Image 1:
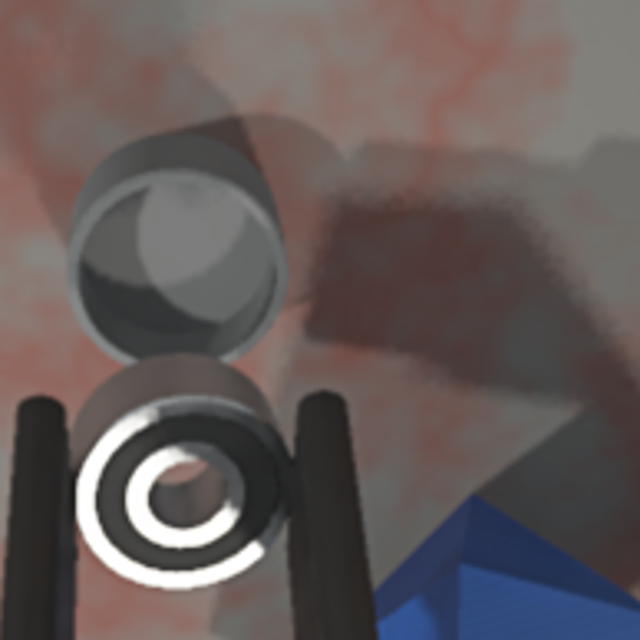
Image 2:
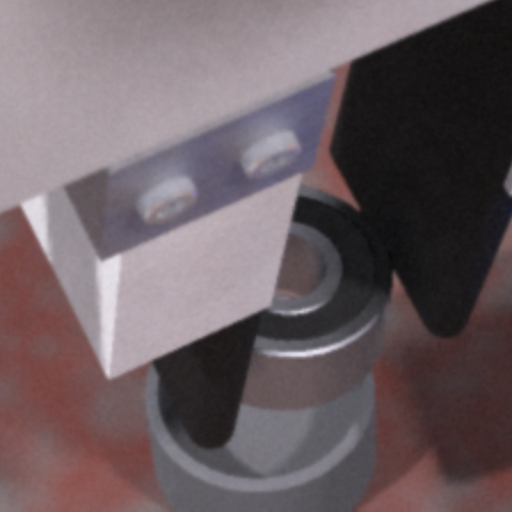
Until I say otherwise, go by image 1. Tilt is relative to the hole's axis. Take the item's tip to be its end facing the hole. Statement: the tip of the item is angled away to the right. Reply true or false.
false

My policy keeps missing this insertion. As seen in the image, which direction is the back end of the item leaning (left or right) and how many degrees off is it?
Right, 7 degrees

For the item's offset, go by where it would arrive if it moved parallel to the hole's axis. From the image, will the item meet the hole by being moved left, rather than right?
No

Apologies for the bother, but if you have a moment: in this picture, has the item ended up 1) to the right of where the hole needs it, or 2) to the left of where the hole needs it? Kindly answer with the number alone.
2

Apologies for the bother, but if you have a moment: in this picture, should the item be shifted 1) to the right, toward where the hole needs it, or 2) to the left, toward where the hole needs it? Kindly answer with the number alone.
1

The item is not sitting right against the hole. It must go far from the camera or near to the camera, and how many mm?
Near to the camera, by 7.8 mm.

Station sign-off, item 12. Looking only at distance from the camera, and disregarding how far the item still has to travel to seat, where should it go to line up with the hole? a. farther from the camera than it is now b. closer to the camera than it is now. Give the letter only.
b

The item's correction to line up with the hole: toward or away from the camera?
Toward
